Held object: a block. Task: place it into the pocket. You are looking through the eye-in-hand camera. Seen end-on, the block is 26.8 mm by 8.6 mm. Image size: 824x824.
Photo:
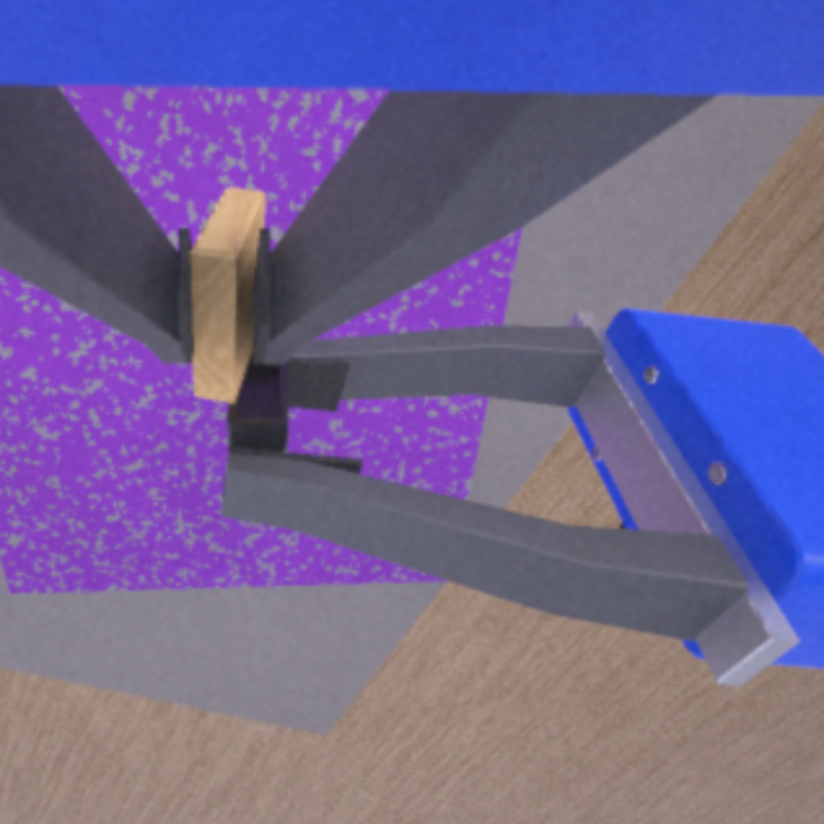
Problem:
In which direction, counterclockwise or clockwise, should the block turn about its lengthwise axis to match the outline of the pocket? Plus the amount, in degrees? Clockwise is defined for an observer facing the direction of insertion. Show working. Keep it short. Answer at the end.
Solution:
Across its leading end, its midline runs from (214, 360) to (243, 365)
Matched to the pocket, that would run from (214, 362) to (243, 363)
So it's rolled about 11° clockwise
Answer: 11° counterclockwise
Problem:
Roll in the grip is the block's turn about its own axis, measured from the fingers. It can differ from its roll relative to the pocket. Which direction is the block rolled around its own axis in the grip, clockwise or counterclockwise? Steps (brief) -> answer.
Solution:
Across its leading end, its midline runs from (214, 360) to (243, 365)
Square in the fingers, that would run from (214, 363) to (243, 363)
So it's rolled about 14° clockwise
Answer: clockwise
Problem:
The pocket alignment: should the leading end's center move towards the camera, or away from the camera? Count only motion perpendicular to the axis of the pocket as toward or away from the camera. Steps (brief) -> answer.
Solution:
Leading end at (229, 363), pocket at (258, 375)
Gap along the axis ≈ 8.9 mm
Pushed straight in, it lands at (230, 391)
Its miss has a component of 15.6 px towards the camera
Scale that way ≈ 2.86 px/mm
Offset = 15.6 / 2.86 = 5.5 mm
Answer: away
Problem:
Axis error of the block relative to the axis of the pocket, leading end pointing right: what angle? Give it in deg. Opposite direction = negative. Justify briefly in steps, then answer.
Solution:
Leading end at (229, 363)
30 mm back along its center line: (230, 247)
If it were straight, that would be at (224, 248)
The difference has a component of 5.2 px right
At about 5.06 px/mm, that's 5.2 / 5.06 = 1.0 mm
Its back end leans asin(1.0 / 30) = 2° that way, so its leading end points left
Answer: -2
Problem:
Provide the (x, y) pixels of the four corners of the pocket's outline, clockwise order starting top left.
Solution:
(239, 338), (279, 338), (281, 418), (235, 417)
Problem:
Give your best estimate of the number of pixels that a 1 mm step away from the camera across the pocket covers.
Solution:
2.8
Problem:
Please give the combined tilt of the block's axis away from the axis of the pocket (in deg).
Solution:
2
